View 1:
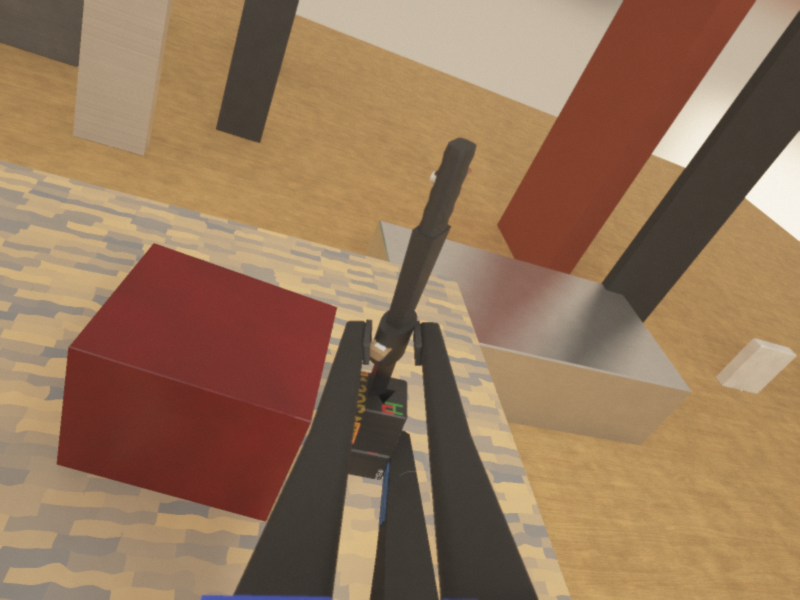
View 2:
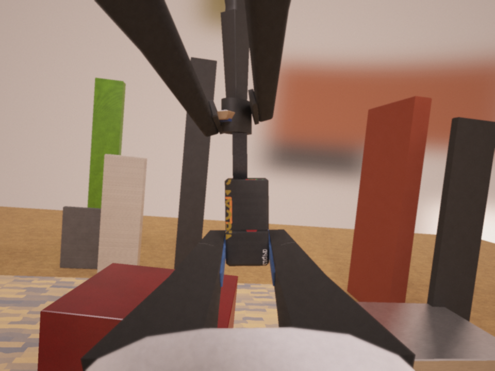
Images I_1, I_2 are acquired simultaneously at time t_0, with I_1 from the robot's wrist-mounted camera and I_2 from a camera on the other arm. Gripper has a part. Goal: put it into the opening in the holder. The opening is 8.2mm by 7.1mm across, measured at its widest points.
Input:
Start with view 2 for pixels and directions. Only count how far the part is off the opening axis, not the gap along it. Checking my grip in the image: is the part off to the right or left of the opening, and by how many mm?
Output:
Left, 3 mm
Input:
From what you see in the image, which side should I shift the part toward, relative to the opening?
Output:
The right
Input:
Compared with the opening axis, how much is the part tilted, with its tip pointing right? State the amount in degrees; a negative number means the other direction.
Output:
0
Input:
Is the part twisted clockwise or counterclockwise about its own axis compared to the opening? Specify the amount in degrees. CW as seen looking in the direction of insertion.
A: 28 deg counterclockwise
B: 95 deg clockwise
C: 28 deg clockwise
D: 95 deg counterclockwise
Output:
C
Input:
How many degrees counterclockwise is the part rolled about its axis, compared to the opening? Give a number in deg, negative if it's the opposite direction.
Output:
-28
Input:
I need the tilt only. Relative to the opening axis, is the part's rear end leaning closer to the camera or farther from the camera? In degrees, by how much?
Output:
0 deg
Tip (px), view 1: (373, 391)
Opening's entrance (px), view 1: (383, 393)
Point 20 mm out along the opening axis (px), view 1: (401, 347)
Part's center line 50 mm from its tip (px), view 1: (420, 262)
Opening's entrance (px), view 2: (246, 178)
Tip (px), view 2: (237, 178)
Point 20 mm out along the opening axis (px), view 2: (246, 127)
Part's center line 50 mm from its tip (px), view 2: (236, 46)
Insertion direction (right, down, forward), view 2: [0.01, 1.00, 0.07]
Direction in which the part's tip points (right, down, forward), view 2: [0.01, 1.00, 0.07]
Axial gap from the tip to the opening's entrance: 0 mm
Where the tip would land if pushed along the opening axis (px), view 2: (237, 178)
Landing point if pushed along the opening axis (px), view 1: (373, 391)
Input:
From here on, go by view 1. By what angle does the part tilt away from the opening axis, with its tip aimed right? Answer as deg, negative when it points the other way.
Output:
0
